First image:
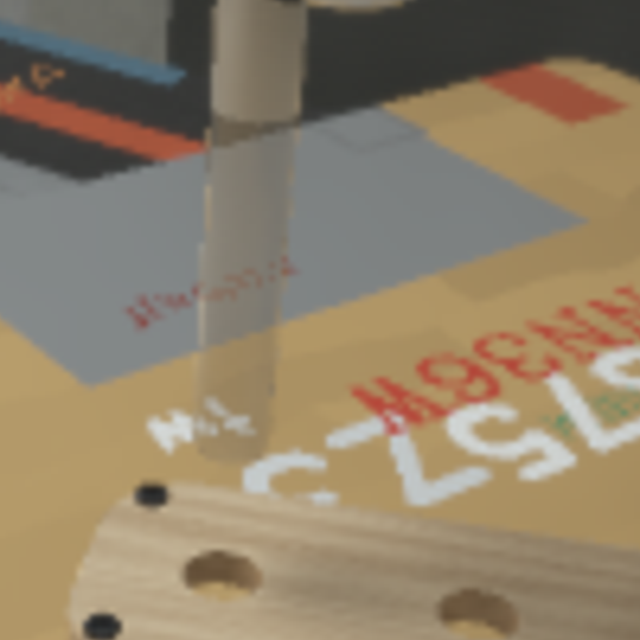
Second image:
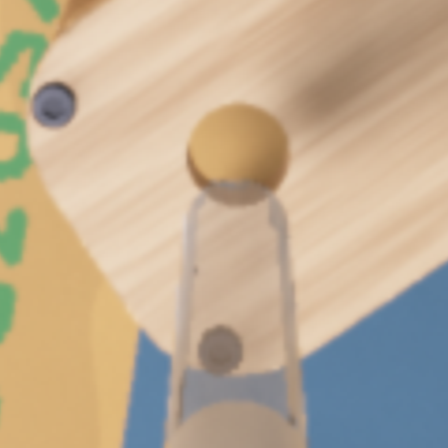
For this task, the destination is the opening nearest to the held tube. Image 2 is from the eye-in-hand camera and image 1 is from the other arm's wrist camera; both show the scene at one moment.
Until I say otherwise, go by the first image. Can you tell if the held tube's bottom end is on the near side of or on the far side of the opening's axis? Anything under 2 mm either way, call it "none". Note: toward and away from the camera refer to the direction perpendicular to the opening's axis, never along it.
none
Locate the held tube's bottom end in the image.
(230, 445)
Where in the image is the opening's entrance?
(222, 575)
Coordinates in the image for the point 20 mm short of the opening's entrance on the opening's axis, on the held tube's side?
(232, 438)
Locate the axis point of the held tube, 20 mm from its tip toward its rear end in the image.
(241, 291)
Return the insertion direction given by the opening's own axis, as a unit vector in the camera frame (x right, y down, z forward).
[-0.04, 0.79, 0.62]
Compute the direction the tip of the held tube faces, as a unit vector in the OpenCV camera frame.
[-0.04, 0.79, 0.61]
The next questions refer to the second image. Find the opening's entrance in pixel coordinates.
(238, 155)
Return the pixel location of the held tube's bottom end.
(236, 227)
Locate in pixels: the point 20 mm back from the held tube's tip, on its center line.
(236, 327)
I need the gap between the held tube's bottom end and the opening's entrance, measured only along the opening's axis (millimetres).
18.9 mm
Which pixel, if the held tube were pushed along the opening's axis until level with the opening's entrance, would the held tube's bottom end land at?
(235, 154)
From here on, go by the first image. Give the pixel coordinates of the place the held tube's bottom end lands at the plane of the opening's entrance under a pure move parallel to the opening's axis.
(220, 574)
